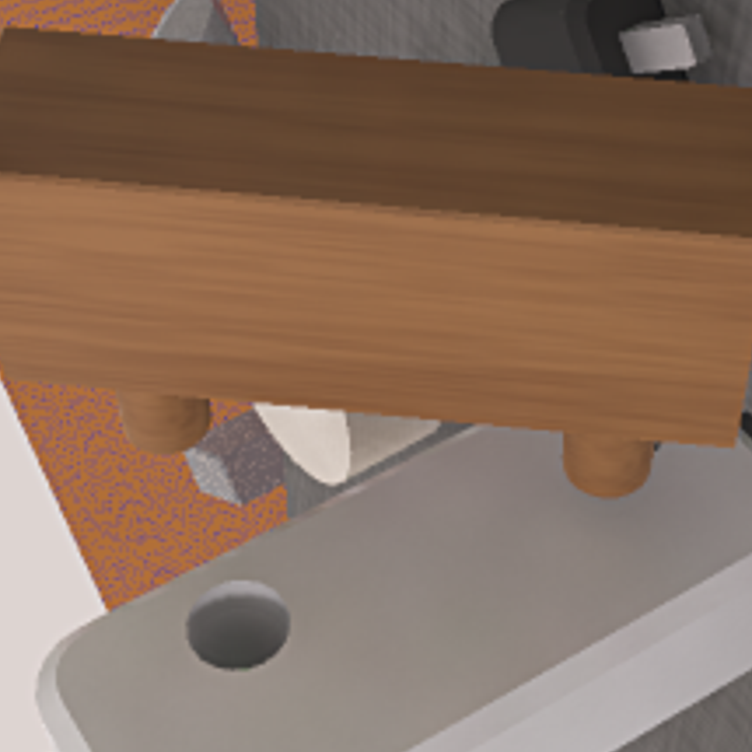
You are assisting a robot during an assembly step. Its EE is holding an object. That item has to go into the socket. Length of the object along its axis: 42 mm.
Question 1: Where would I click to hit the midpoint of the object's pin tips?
[385, 443]

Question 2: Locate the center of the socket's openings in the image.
[436, 520]

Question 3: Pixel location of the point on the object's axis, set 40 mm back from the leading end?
[369, 146]

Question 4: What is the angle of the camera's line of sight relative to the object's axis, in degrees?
36.1°

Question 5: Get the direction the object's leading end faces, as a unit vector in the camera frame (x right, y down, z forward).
[-0.01, 0.62, 0.78]

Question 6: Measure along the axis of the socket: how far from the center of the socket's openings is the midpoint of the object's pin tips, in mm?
2.1 mm

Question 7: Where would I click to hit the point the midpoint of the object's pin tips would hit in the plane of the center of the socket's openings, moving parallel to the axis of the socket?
[386, 456]

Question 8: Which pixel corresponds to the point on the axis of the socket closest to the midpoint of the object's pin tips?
[436, 507]

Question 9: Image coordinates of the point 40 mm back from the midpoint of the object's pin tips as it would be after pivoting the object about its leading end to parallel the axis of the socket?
[373, 144]

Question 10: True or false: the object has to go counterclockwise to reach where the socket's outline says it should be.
True.

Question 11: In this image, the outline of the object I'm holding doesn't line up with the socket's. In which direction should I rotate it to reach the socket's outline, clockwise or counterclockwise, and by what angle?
Counterclockwise, 39.4°.

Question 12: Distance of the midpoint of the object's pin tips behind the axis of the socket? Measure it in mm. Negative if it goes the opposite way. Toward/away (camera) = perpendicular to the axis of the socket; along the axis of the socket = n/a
7.5

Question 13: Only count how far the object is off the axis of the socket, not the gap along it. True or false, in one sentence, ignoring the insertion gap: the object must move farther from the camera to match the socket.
False, it must not move farther from the camera.

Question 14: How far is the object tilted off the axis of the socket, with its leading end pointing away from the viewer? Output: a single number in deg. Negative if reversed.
0.3

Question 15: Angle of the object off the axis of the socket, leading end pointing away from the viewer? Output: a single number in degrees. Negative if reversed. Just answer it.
0.3

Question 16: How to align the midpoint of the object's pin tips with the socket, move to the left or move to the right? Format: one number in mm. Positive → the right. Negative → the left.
4.6

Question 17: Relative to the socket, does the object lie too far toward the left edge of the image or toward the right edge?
It lies too far toward the left edge.

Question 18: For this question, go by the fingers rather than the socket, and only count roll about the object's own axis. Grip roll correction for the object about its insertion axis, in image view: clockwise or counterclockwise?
counterclockwise

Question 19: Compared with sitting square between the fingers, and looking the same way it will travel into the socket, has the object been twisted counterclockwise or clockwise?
clockwise
